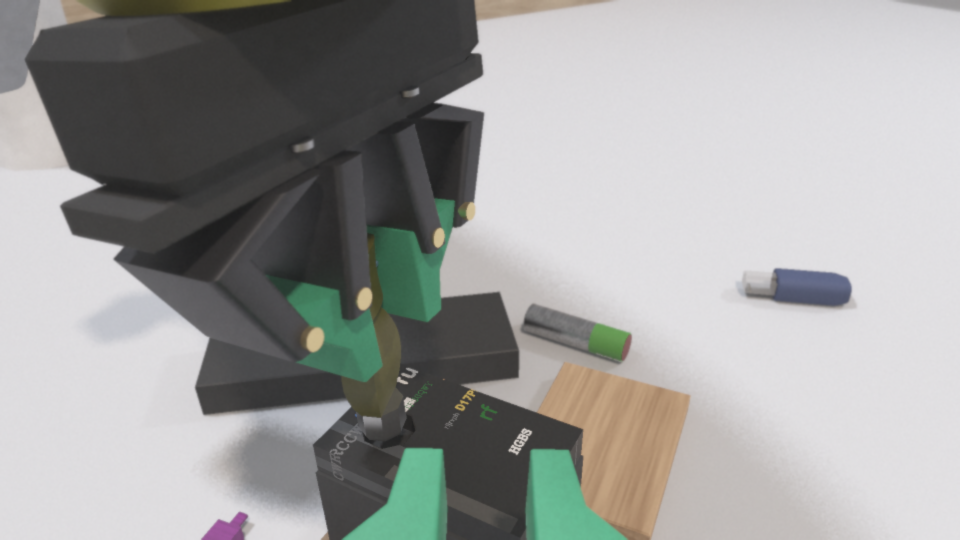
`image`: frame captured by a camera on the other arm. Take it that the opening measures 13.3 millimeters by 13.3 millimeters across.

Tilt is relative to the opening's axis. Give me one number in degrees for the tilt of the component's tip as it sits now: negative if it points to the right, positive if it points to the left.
-1.8°
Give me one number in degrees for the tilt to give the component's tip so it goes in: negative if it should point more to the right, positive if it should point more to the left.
+1.8°
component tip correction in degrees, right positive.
-1.8
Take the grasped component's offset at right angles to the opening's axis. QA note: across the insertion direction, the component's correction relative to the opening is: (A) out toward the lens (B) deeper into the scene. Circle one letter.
B
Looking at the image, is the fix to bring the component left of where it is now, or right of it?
The fix is to bring it right.
